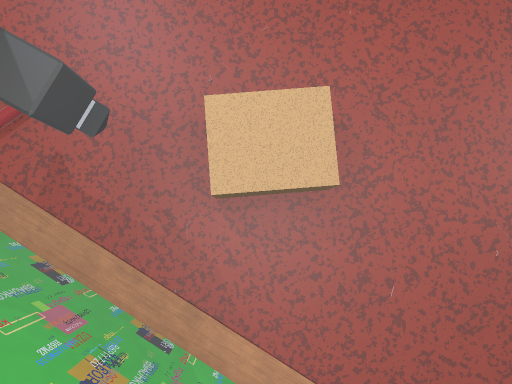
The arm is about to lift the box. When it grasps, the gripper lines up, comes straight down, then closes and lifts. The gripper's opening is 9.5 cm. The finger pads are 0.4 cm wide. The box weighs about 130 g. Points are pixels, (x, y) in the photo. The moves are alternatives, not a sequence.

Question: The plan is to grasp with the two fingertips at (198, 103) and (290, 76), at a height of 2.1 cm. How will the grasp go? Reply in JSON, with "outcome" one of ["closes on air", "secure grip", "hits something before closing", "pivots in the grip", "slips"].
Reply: {"outcome": "slips"}

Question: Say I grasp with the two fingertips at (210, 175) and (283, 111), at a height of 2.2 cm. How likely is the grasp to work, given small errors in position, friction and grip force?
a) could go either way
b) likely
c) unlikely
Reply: c

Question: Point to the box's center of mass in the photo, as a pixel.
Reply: (270, 145)
